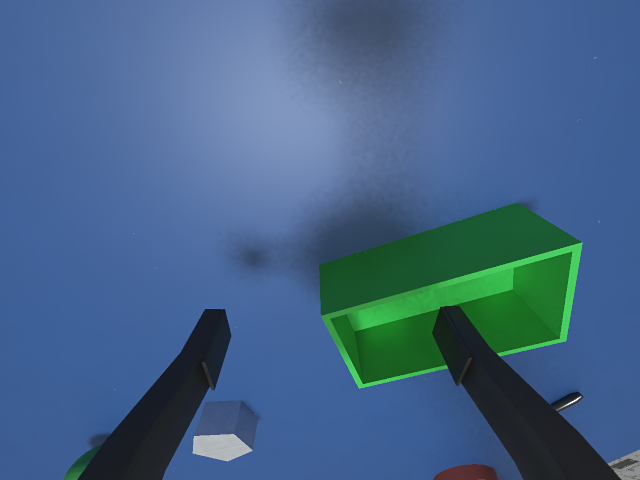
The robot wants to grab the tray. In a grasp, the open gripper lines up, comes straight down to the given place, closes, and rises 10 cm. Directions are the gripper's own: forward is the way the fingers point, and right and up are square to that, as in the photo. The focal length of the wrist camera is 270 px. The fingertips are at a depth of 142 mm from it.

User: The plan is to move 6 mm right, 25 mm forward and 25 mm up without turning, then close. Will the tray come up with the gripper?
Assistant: No.

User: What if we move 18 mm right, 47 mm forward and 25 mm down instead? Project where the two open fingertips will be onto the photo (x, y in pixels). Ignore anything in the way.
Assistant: (277, 295) and (427, 293)

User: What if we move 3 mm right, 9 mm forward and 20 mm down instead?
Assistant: (242, 334) and (426, 332)

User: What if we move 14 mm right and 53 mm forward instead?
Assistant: (269, 262) and (425, 261)

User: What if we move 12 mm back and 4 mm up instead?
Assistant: (220, 336) and (447, 332)
